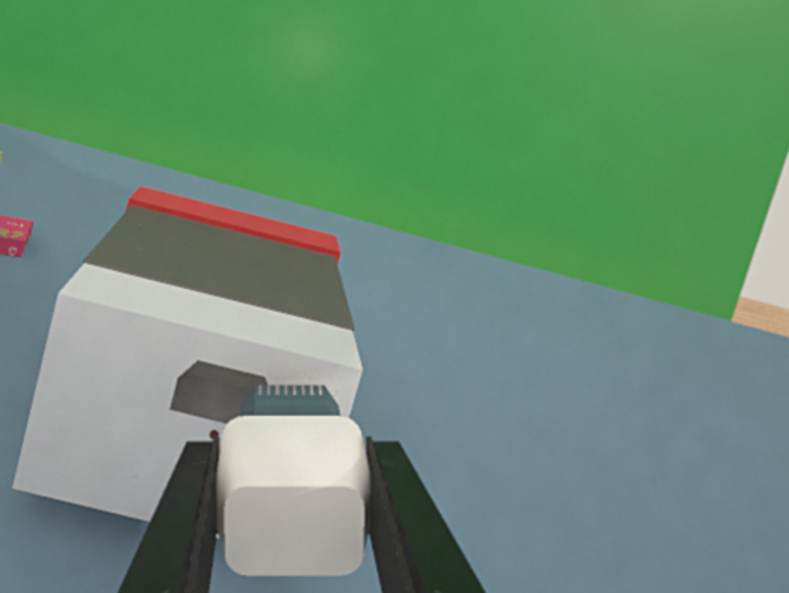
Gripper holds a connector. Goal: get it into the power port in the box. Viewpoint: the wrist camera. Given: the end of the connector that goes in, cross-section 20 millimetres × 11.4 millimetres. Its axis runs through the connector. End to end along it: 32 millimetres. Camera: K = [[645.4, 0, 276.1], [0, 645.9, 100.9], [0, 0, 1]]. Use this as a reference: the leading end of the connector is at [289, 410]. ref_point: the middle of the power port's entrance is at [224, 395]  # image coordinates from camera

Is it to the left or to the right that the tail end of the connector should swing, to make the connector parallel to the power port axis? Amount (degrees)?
0°
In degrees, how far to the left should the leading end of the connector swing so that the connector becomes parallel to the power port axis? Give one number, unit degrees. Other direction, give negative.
0
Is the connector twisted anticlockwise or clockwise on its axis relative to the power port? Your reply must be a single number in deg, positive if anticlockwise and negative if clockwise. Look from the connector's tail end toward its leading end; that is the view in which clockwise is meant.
+15
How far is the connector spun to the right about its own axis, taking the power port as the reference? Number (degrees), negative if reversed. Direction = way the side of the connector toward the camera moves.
-15
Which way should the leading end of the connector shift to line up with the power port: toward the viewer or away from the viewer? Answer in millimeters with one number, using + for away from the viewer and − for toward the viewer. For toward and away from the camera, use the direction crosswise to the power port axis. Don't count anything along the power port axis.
-1
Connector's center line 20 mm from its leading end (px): [292, 476]
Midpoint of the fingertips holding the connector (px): [292, 476]
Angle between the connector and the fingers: 5°
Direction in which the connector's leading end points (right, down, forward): [0.00, -0.09, 1.00]
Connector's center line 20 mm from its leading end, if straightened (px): [292, 476]
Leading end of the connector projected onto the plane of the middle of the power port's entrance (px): [289, 405]
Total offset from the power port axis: 14 mm
